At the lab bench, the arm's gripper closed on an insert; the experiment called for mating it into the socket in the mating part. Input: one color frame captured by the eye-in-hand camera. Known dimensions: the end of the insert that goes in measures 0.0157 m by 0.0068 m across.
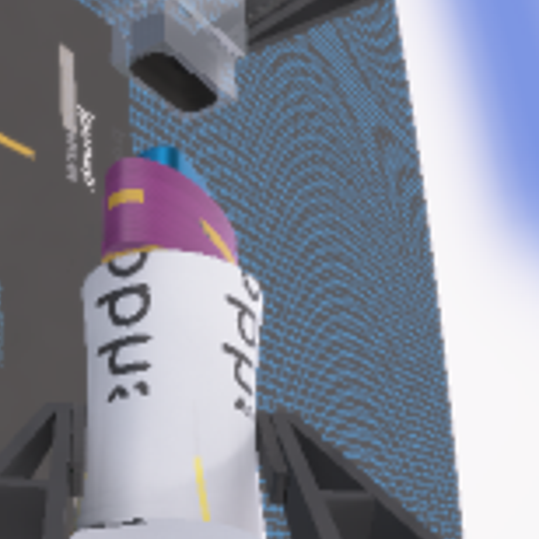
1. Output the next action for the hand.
Twist the insert 12.9° counterclockwise, as seen from its rear end. Then push it straight in.
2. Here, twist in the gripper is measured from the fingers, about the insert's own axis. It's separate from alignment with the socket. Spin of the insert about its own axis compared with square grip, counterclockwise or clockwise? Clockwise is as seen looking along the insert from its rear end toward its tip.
counterclockwise
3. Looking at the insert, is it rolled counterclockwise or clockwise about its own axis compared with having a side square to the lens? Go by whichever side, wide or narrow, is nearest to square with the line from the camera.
counterclockwise
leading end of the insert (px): [173, 173]
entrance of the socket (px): [174, 83]
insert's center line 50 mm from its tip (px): [169, 504]
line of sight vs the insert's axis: 56.9°
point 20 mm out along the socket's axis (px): [174, 194]
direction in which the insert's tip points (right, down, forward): [0.05, -0.84, 0.54]
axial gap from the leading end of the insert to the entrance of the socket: 16 mm
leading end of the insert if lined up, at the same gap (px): [174, 173]
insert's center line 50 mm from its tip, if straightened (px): [169, 505]
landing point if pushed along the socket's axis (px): [174, 83]
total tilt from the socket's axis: 0.4°
